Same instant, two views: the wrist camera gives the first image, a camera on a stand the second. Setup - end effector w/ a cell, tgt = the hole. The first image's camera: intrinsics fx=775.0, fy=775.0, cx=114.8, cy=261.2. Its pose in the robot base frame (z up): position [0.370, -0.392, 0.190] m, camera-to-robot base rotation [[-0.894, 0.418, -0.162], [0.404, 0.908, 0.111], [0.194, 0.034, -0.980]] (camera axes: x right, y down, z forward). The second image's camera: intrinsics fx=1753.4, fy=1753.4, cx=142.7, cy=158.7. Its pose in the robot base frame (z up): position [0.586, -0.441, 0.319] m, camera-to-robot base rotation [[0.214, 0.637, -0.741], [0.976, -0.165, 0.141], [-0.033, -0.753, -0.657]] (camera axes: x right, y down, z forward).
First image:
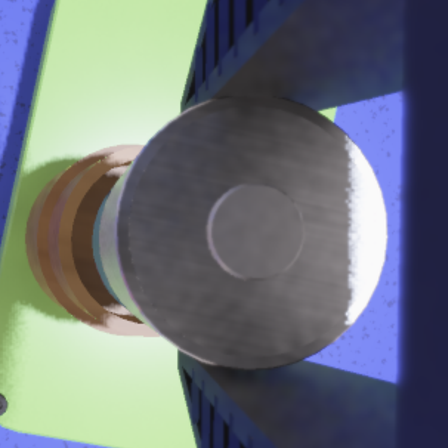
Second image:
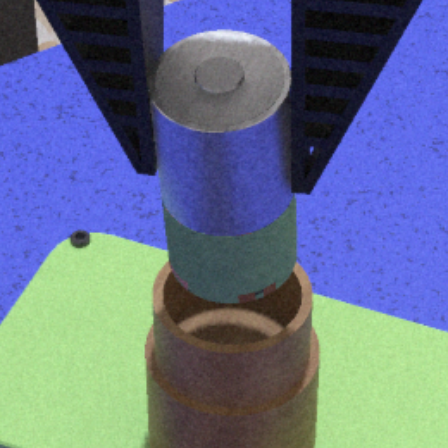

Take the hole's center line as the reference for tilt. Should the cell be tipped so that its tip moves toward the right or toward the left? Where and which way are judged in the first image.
Its tip should move toward the left.
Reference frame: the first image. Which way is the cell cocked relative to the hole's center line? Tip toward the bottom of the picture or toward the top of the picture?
down
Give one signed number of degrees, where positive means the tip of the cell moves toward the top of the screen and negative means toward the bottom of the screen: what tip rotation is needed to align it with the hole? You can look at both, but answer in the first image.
2
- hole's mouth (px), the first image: (154, 241)
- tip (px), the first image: (174, 242)
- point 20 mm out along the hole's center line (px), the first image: (187, 242)
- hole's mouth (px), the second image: (232, 293)
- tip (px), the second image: (232, 253)
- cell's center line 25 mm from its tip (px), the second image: (226, 170)
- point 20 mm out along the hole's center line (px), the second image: (232, 222)
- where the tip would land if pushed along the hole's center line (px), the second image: (232, 291)
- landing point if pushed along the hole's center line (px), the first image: (157, 241)
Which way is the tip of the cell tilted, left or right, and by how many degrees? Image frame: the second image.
Right, 3 degrees
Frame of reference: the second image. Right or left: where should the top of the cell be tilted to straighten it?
right
